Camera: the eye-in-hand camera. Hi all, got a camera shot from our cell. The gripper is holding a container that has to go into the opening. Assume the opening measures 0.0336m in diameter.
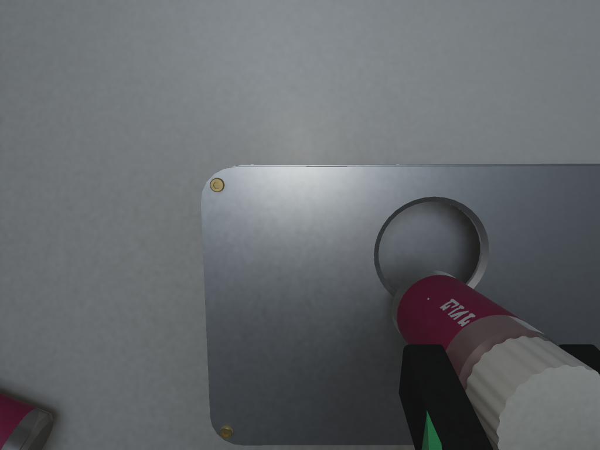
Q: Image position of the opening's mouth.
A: (431, 253)
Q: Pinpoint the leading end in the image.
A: (427, 305)
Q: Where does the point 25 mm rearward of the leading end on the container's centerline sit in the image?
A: (463, 339)
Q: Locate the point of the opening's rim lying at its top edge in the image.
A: (434, 202)
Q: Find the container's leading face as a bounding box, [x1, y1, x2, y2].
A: [396, 275, 458, 336]
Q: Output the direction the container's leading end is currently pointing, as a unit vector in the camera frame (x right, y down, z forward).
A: [-0.09, -0.16, 0.98]
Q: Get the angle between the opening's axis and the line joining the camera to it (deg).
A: 22
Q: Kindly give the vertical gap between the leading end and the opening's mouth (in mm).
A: 4.5
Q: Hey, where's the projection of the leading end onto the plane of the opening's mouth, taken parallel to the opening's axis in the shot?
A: (423, 301)
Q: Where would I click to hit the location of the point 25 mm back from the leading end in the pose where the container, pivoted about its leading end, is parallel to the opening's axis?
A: (455, 340)
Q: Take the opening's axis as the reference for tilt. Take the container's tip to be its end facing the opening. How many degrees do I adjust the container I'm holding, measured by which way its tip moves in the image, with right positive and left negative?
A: 5°
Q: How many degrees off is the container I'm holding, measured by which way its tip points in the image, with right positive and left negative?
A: -5°
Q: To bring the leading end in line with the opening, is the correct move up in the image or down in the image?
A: Up
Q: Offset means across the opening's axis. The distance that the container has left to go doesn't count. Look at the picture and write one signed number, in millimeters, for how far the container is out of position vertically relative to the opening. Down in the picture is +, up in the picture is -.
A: +15.9 mm
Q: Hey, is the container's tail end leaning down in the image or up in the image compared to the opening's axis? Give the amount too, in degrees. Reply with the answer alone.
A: 1° up
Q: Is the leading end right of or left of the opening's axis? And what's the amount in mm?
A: 1.8 mm left
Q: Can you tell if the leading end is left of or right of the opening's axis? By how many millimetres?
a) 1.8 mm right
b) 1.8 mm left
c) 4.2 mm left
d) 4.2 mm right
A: b
